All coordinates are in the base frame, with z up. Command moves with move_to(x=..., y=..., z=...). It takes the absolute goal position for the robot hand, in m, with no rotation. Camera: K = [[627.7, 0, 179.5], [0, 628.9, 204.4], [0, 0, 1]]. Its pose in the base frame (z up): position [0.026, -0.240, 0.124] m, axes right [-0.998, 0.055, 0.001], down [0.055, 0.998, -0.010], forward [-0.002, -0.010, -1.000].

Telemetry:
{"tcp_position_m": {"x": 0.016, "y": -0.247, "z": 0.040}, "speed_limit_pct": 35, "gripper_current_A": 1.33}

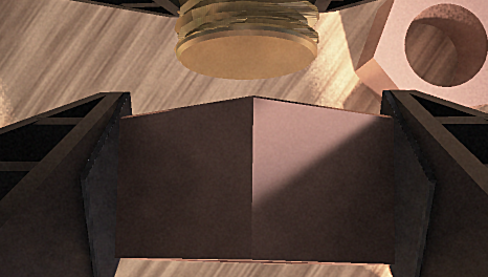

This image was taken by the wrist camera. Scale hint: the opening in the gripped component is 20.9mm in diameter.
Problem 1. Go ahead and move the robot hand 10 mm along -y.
move_to(x=0.016, y=-0.257, z=0.040)

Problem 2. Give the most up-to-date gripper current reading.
1.33 A

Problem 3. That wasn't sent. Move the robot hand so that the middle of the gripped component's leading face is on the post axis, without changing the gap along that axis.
move_to(x=0.017, y=-0.247, z=0.038)
